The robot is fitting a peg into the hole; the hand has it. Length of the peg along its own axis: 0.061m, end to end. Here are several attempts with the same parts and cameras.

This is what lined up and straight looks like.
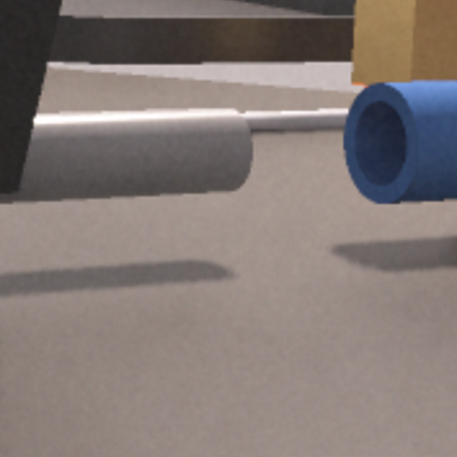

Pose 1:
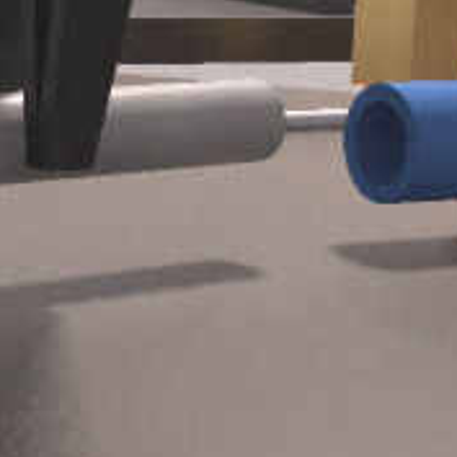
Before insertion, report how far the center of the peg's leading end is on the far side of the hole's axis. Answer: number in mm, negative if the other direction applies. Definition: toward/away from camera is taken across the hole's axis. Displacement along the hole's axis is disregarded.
+1.0
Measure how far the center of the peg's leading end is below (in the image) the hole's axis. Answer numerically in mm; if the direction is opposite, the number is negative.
-3.9
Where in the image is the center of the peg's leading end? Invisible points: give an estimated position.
(255, 120)

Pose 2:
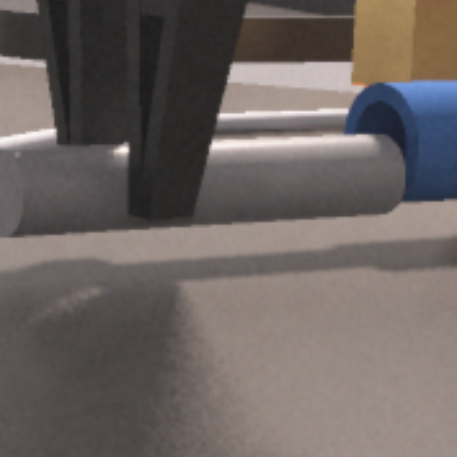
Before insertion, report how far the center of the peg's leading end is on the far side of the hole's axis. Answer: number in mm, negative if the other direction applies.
-1.2
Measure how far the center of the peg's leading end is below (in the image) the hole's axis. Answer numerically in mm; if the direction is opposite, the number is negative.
+4.3
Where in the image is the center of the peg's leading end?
(380, 174)

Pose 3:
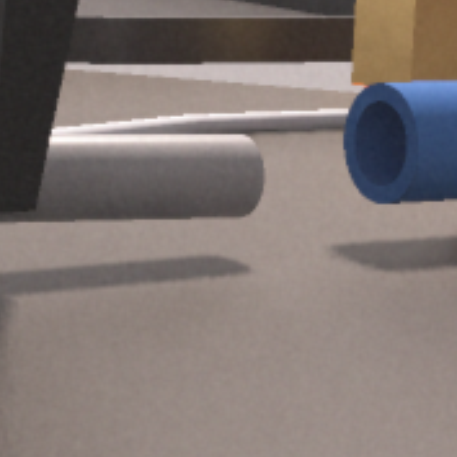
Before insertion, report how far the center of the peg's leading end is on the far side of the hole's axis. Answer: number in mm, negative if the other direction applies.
+0.6
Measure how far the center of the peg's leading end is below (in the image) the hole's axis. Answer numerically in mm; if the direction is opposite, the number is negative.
+3.6
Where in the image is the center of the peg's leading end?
(238, 175)

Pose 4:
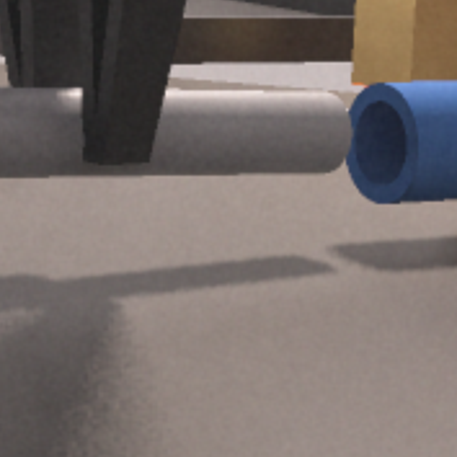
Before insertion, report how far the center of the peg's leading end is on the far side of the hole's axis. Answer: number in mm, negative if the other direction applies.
-0.3
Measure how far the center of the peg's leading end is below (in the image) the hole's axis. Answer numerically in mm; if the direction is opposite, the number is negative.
-1.8
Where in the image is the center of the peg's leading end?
(323, 132)
